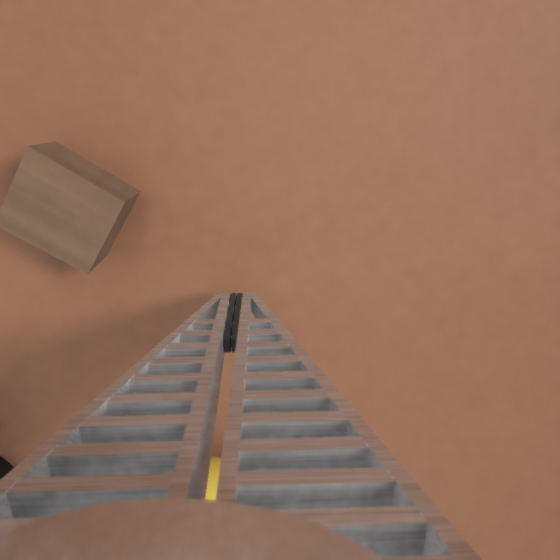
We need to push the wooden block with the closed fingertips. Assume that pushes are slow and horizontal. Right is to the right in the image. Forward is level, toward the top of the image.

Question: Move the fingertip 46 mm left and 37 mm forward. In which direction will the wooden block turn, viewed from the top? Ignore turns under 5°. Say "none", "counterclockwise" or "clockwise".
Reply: counterclockwise
